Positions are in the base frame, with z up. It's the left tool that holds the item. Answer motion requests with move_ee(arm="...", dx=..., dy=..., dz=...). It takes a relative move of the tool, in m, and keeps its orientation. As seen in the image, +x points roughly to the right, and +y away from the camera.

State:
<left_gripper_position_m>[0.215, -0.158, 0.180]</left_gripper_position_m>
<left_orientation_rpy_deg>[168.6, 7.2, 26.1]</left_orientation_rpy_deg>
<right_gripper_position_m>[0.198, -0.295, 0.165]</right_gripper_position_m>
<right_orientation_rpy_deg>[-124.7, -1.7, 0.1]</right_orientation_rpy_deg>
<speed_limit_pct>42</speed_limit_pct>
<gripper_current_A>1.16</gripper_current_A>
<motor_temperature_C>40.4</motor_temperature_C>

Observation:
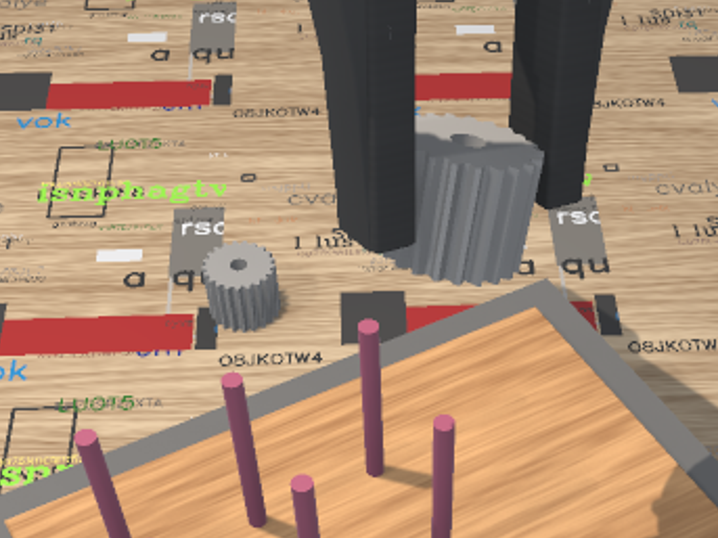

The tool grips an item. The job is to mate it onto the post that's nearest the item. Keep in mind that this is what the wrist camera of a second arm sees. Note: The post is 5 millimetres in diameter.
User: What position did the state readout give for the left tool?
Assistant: [0.215, -0.158, 0.180]

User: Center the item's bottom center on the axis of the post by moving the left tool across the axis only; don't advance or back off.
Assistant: move_ee(arm="left", dx=0.000, dy=0.001, dz=0.000)
